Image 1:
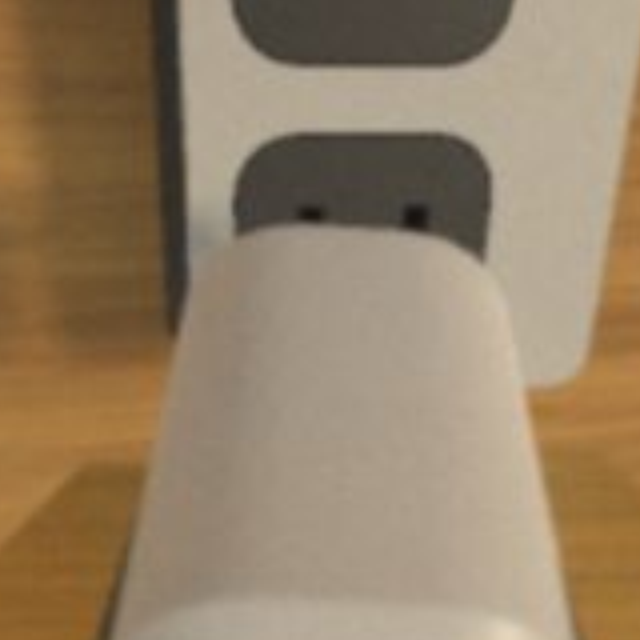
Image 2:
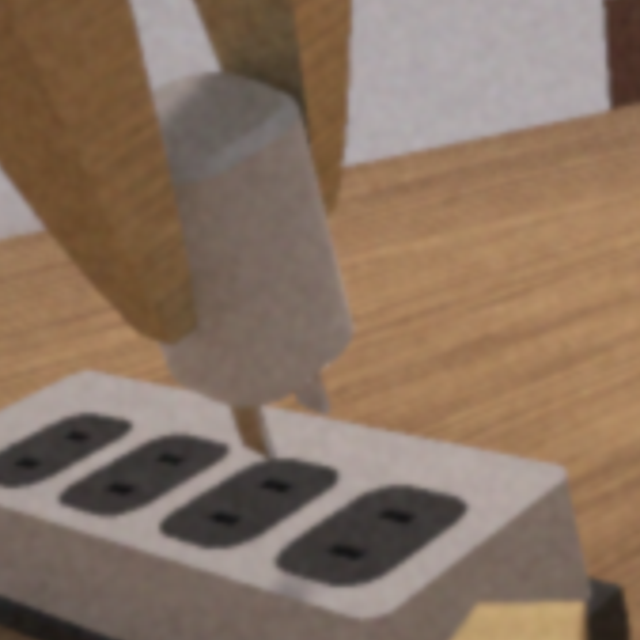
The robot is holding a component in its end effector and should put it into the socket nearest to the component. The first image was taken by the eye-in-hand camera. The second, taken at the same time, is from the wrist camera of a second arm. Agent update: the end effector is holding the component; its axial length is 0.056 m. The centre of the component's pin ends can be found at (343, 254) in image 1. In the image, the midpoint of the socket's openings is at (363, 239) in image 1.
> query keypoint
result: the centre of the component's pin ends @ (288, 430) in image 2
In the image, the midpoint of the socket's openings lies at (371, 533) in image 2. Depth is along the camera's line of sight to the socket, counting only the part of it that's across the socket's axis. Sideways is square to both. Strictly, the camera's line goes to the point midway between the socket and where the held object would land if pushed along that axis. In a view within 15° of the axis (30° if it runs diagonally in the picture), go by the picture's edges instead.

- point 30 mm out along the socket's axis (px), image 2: (326, 374)

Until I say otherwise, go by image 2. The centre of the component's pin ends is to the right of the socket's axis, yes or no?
no

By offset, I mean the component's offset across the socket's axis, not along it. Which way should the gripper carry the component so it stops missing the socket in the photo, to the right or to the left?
It should carry it to the right.
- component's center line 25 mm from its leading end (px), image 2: (248, 304)

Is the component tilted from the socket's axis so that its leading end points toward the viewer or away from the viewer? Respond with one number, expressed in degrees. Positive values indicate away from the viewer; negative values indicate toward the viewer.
15

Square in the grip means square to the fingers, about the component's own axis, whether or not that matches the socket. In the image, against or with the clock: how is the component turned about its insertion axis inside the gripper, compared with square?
with the clock

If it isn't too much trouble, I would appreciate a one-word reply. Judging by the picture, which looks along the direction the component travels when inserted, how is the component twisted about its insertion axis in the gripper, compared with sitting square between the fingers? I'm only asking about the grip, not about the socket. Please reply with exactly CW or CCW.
CW
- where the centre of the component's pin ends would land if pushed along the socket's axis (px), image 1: (313, 192)
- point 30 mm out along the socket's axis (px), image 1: (418, 338)
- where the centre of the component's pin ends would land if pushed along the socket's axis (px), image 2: (323, 544)

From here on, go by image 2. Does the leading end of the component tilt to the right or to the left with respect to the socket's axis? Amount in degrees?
0°

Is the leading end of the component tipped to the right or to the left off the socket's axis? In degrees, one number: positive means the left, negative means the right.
0
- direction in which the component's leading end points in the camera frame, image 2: [0.09, 0.69, 0.72]

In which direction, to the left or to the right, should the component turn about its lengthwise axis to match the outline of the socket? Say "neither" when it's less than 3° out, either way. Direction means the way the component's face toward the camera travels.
neither

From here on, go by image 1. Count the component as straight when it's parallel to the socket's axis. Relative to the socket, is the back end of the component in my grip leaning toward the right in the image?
No

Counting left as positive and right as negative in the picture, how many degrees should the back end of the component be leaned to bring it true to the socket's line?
-14°
